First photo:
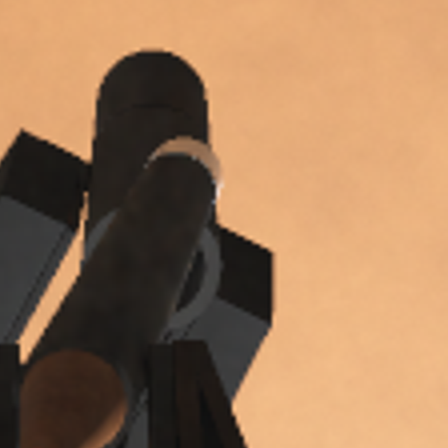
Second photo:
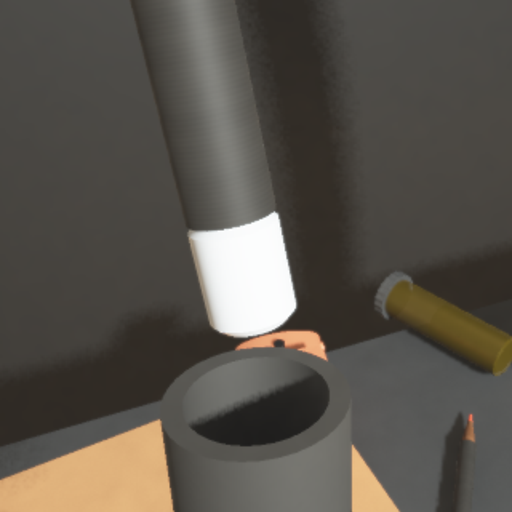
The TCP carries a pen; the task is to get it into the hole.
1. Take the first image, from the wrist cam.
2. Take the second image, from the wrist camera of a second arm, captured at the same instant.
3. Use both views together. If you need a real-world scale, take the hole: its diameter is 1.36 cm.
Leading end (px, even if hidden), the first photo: (184,175)
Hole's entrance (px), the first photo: (150,267)
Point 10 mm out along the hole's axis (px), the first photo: (150,296)
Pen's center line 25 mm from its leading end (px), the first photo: (165,214)
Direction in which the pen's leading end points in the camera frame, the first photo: [0.13, -0.27, 0.95]
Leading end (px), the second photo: (254,320)
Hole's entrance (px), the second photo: (256,397)
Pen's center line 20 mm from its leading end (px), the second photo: (214,140)
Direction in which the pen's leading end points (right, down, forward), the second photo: [0.15, 0.93, 0.34]
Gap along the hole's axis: 0.8 mm
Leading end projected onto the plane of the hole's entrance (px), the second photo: (255,326)
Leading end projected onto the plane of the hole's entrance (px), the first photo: (184,173)
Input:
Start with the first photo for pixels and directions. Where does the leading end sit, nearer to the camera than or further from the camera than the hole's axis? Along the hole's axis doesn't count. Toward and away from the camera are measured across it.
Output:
Nearer
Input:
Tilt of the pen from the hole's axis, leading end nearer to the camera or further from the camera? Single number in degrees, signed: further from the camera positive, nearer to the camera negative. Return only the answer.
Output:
8
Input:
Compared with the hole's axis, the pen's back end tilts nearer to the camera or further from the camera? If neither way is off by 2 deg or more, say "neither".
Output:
Nearer
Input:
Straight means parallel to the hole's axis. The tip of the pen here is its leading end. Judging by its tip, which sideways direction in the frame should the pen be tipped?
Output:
Left
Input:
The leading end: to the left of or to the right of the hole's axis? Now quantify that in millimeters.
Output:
4.3 mm right
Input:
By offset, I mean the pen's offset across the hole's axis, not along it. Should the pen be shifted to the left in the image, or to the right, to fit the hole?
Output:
It should be shifted to the left.
